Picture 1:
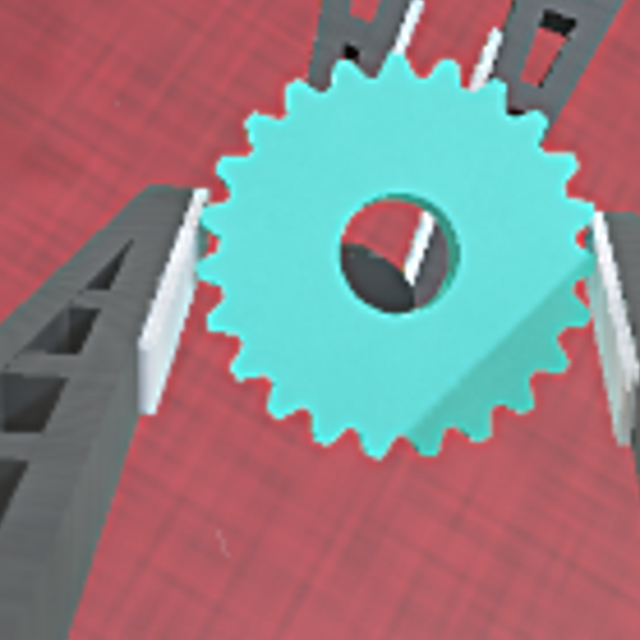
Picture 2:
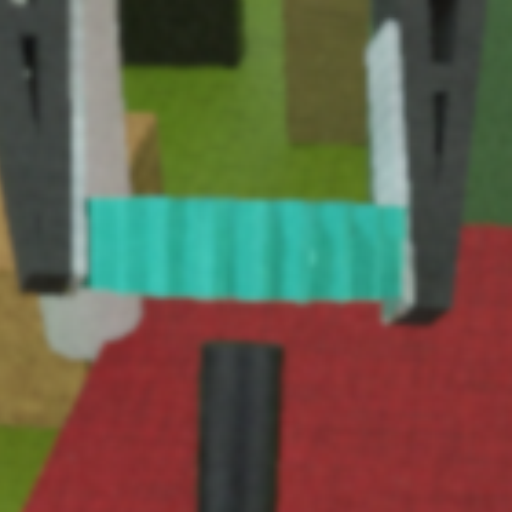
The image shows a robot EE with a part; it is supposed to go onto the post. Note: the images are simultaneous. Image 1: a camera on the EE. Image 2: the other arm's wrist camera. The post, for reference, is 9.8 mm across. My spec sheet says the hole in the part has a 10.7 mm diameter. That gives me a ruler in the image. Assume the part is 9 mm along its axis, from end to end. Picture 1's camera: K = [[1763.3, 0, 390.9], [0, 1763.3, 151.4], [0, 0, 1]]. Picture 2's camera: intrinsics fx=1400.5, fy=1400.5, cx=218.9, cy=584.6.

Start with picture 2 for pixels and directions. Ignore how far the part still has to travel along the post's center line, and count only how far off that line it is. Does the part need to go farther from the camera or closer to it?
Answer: Farther from the camera, by 4.8 mm.

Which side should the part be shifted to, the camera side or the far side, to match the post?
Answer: The far side, 4.8 mm.

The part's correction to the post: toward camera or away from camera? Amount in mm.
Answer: Away from camera, 4.8 mm.
